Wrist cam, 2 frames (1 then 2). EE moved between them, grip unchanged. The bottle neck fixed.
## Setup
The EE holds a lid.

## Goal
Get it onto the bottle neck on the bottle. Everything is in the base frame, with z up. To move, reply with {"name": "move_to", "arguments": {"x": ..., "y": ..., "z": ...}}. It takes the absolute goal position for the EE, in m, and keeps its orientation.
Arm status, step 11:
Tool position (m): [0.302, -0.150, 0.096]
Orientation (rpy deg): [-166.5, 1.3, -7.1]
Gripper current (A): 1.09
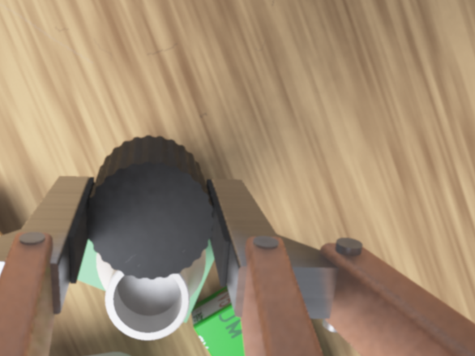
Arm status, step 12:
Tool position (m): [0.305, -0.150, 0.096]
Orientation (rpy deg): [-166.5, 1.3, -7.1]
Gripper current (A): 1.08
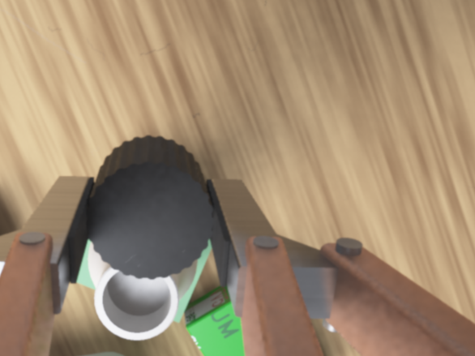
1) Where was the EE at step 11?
[0.302, -0.150, 0.096]
